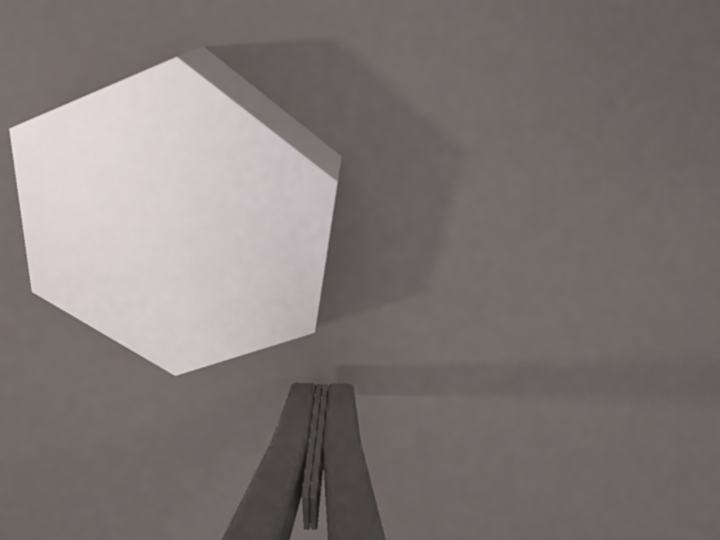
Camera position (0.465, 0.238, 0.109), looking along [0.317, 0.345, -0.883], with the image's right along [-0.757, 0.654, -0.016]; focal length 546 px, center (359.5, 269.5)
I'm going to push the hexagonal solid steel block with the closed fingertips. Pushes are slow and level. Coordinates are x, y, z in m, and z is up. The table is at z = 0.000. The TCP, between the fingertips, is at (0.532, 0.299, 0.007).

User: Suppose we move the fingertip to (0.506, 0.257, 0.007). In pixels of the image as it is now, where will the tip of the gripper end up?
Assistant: (276, 211)

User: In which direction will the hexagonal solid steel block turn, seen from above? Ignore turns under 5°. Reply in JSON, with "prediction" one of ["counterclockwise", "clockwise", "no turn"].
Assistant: {"prediction": "counterclockwise"}
